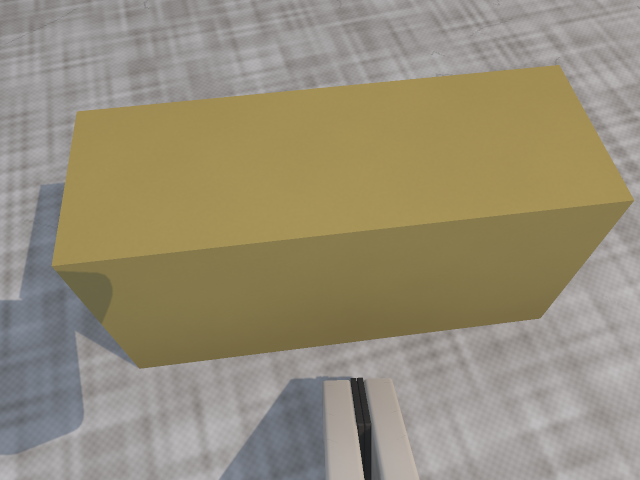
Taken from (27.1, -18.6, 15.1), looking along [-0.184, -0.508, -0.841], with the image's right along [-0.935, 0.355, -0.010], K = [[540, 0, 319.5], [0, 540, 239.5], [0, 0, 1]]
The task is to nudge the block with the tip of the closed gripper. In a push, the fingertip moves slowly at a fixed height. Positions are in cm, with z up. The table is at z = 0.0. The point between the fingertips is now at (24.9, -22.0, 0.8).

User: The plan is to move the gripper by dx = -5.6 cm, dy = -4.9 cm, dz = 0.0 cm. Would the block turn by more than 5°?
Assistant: Yes.

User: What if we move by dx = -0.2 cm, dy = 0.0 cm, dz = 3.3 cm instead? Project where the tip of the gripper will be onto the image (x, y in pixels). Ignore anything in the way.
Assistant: (371, 357)

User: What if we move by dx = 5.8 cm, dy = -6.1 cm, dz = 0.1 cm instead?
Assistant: (97, 282)
